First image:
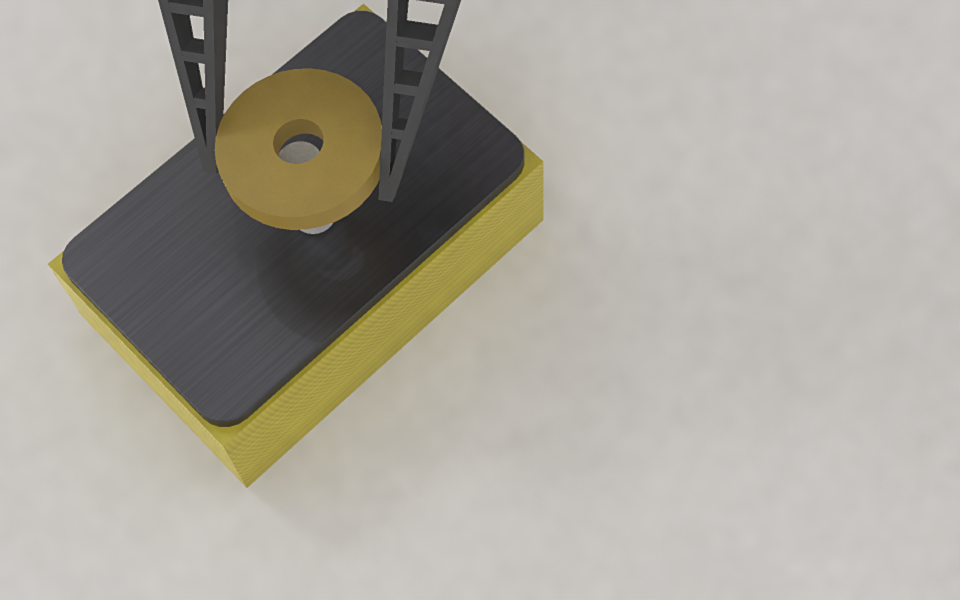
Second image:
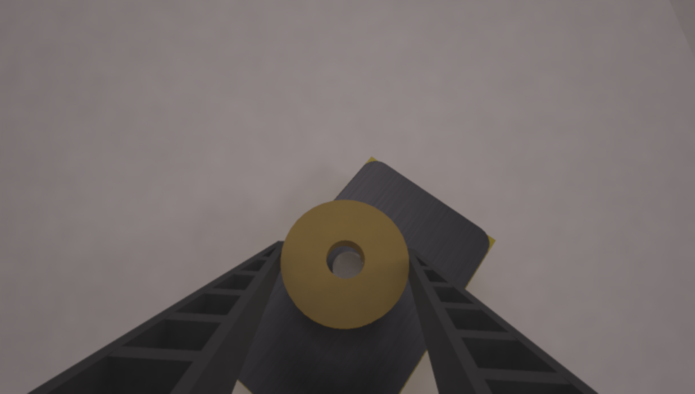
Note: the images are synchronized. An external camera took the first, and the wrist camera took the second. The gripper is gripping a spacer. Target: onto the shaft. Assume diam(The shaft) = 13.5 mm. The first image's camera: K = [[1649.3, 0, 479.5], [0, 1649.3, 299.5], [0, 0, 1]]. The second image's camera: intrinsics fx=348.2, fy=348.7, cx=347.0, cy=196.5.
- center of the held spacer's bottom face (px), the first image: [303, 155]
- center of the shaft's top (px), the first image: [298, 159]
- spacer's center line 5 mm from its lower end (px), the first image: [300, 147]
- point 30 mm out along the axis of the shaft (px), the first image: [283, 107]
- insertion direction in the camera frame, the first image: [0.04, 0.40, 0.92]
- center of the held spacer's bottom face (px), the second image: [344, 264]
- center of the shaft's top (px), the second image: [349, 266]
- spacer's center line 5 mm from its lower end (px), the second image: [345, 261]
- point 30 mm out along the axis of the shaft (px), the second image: [351, 247]
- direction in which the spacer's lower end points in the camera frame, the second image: [-0.06, 0.40, 0.92]
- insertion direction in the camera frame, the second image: [-0.02, 0.40, 0.92]
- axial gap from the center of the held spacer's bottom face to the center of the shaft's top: 3.7 mm
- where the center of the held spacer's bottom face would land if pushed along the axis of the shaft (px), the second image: [344, 266]
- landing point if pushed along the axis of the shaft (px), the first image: [305, 161]

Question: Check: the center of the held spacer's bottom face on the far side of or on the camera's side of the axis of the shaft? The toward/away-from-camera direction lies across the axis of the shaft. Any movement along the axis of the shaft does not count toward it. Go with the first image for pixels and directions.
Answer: camera's side

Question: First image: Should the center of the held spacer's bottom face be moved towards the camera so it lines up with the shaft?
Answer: no
